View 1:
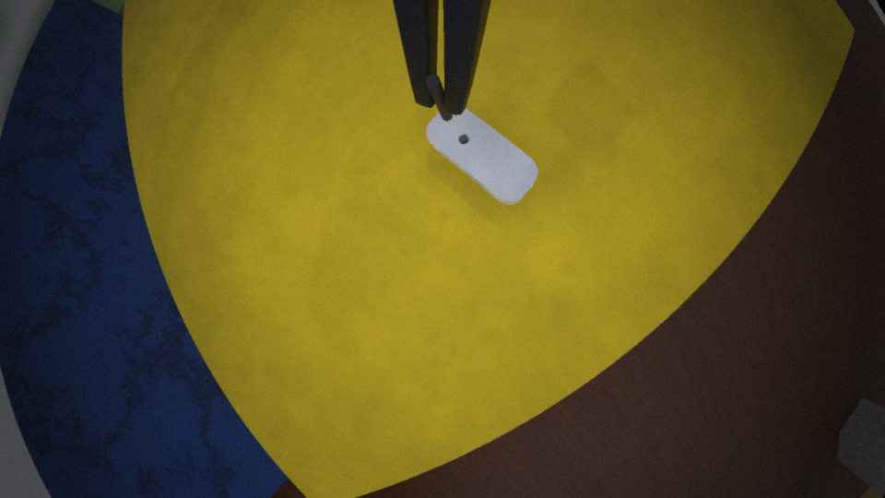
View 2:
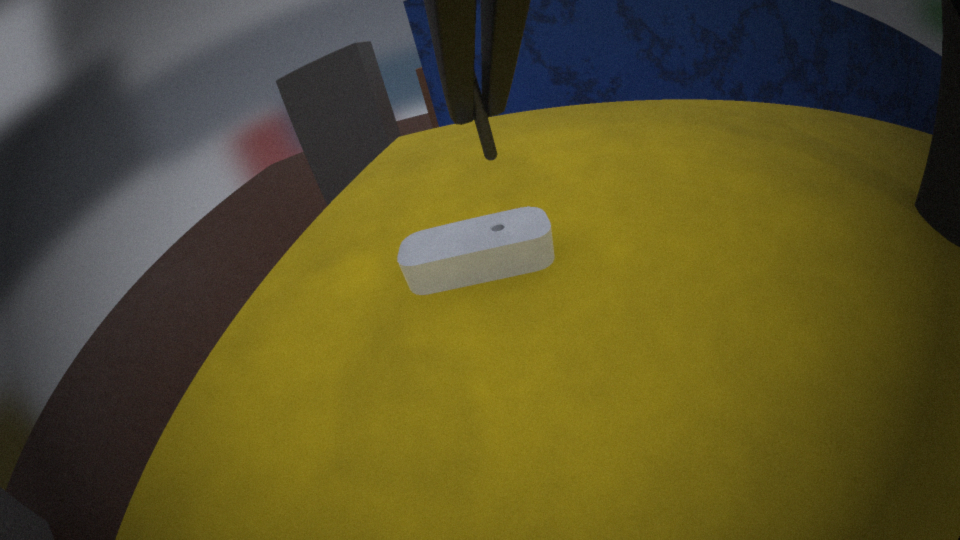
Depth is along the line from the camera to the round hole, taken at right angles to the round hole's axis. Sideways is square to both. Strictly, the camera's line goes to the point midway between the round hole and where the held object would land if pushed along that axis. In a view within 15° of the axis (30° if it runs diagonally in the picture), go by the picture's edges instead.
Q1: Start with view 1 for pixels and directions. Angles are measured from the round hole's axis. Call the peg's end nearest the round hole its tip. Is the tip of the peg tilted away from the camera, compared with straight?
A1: Yes

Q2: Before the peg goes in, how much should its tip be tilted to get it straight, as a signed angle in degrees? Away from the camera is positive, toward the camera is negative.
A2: -2°

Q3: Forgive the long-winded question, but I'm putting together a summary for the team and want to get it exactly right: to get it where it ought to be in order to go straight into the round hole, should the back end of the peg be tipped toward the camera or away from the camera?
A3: Away

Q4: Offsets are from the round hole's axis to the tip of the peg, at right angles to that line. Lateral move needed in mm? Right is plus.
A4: 3 mm

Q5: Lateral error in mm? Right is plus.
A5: -3 mm

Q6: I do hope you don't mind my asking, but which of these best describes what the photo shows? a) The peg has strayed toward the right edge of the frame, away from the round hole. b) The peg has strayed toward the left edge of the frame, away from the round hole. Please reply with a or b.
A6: b

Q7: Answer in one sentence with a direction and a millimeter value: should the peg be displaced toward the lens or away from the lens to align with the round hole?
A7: It should be displaced 3 mm toward the lens.

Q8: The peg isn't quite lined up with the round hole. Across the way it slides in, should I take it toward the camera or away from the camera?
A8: toward

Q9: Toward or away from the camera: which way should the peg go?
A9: Toward the camera
